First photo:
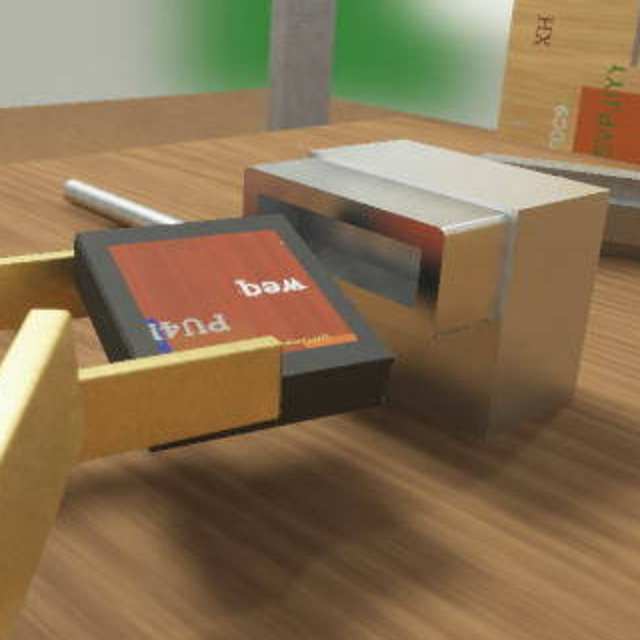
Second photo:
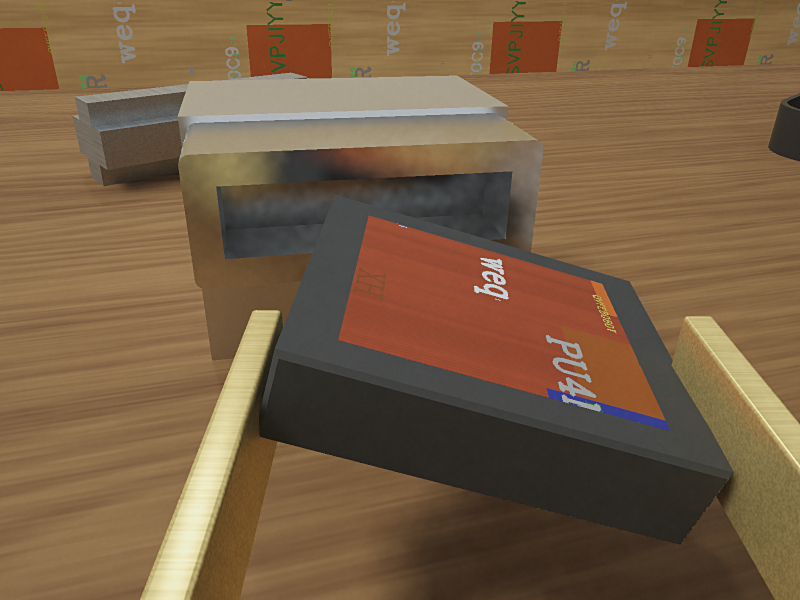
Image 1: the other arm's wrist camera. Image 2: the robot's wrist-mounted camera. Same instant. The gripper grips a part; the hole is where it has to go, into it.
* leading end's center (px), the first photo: (329, 301)
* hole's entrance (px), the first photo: (330, 247)
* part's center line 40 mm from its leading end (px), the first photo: (135, 329)
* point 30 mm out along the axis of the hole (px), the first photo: (220, 270)
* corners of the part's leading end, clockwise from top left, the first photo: (284, 217), (394, 356), (382, 400), (277, 257)
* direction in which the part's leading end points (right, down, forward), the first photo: [0.88, -0.12, 0.45]
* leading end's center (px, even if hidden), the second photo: (473, 268)
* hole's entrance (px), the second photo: (371, 214)
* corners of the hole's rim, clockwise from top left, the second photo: (216, 186), (512, 171), (505, 238), (224, 259)
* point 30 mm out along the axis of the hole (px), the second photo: (409, 292)
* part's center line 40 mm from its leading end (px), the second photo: (489, 426)
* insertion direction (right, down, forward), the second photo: [-0.21, -0.46, 0.86]
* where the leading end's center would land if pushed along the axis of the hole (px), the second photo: (450, 236)
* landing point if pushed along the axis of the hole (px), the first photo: (377, 289)
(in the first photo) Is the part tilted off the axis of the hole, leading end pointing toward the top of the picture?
no
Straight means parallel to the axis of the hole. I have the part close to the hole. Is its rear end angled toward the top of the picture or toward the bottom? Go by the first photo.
Top
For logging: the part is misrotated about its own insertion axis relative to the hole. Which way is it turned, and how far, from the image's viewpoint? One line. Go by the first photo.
clockwise 15 degrees
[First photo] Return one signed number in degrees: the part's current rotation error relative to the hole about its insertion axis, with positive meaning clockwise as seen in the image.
15
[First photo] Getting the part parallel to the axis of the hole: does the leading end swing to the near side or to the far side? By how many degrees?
far side, 14 degrees
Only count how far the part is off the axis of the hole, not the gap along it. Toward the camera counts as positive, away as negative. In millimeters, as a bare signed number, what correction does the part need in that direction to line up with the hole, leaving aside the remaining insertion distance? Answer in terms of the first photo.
-11.0
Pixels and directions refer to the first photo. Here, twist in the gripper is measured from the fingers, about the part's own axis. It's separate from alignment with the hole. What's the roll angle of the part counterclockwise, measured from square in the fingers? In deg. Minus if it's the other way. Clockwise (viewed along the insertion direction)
-15
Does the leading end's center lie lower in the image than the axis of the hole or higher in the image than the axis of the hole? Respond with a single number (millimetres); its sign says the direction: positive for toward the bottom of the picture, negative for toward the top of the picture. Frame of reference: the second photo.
5.6
